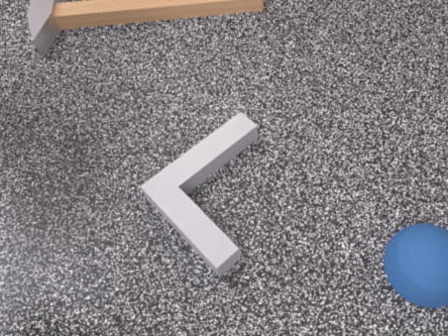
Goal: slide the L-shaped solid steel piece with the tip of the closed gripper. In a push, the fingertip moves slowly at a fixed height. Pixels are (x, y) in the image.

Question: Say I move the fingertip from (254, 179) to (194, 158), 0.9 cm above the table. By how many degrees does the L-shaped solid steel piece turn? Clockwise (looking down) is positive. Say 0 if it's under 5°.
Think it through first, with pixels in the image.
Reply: In the image, it goes mostly left.
The center of mass is at (201, 187).
The push's line passes above the center of mass.
Pushing left, above the center of mass, turns it counterclockwise.
Answer: -21
